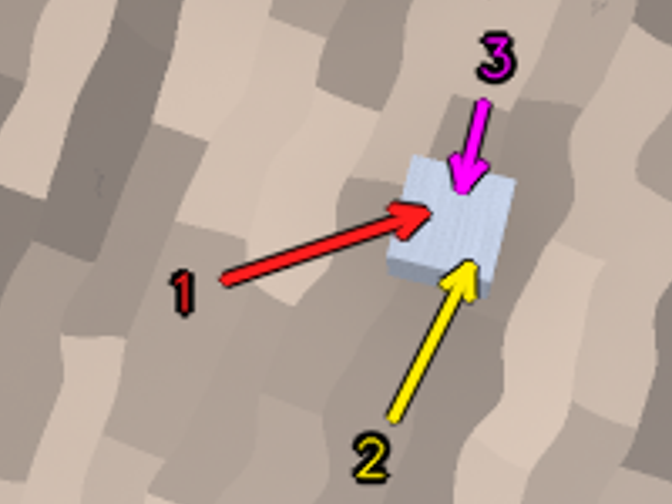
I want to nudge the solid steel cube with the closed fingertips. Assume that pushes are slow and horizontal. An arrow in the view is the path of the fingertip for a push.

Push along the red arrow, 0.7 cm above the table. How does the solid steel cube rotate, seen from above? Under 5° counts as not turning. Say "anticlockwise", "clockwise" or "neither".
clockwise
